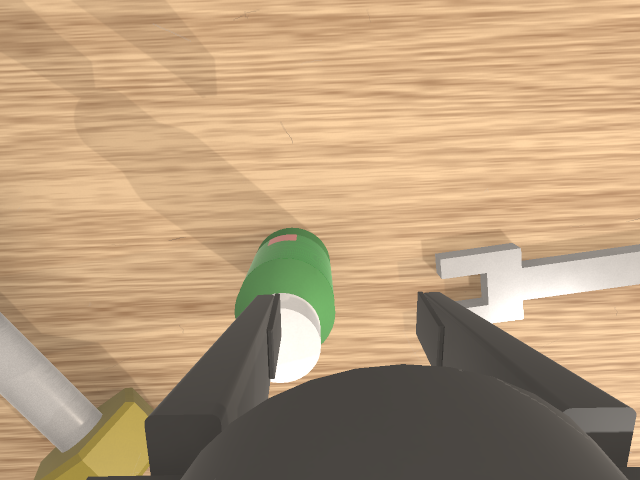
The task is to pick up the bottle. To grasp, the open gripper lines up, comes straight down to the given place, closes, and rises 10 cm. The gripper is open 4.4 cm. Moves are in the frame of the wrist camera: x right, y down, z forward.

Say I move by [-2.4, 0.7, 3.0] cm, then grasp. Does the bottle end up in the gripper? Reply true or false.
true
